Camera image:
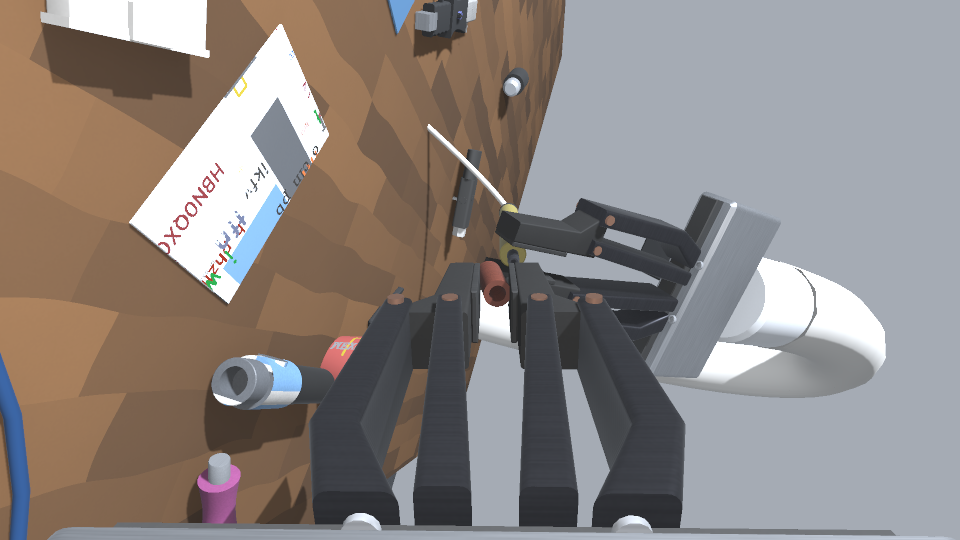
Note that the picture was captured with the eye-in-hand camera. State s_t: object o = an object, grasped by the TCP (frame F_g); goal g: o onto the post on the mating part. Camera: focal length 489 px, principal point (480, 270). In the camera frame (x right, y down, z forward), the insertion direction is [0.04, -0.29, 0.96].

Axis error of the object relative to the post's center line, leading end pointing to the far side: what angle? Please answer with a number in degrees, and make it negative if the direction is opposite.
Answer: 1
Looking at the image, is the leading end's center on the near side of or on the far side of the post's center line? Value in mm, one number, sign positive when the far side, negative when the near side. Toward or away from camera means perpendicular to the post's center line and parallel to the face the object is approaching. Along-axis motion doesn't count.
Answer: -2
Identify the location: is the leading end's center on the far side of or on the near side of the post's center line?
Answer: near side
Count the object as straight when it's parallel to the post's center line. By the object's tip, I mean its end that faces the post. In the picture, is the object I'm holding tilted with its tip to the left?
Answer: Yes
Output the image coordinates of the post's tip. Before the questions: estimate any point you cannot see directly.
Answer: (513, 262)
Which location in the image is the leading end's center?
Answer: (488, 272)
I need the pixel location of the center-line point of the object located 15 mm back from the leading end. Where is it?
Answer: (493, 283)
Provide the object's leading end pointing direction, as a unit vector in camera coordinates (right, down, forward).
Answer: [-0.10, -0.27, 0.96]
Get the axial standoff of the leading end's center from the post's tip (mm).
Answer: 21
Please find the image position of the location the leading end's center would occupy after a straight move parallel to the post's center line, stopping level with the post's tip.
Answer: (489, 257)
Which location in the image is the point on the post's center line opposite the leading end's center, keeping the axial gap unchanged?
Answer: (515, 277)
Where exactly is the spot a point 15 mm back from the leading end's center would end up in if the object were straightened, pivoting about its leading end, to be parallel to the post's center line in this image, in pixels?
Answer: (487, 284)
